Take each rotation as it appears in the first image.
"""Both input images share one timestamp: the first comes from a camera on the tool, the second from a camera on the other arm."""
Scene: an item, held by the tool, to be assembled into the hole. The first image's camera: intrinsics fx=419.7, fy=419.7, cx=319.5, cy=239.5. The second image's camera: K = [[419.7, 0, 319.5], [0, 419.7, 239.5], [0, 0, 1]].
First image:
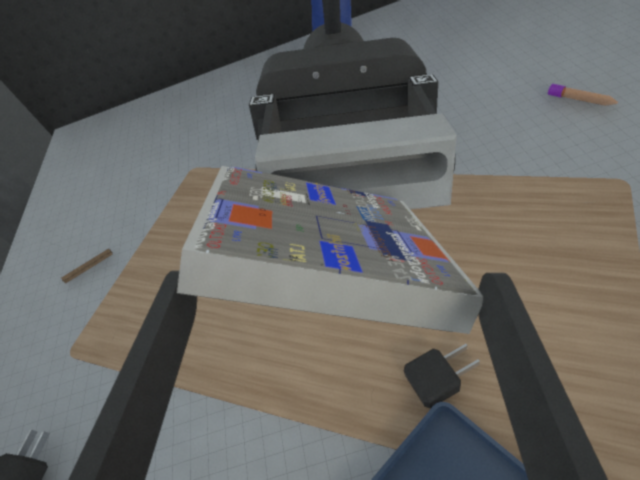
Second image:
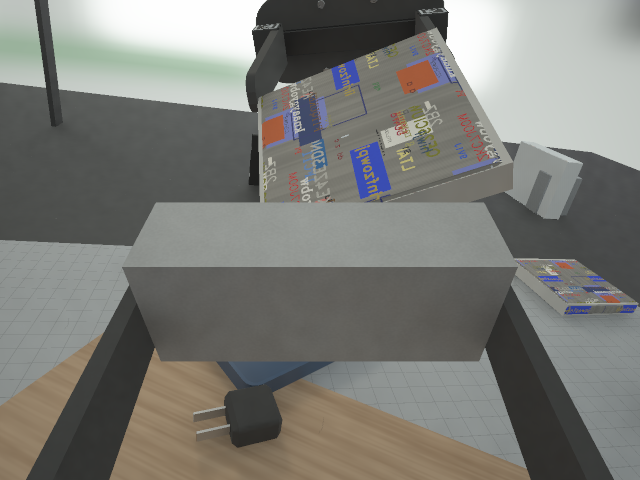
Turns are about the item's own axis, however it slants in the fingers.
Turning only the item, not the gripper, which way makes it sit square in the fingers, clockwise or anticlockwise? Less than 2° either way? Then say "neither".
anticlockwise
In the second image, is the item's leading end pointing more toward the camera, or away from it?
toward
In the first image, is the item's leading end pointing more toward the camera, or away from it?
away
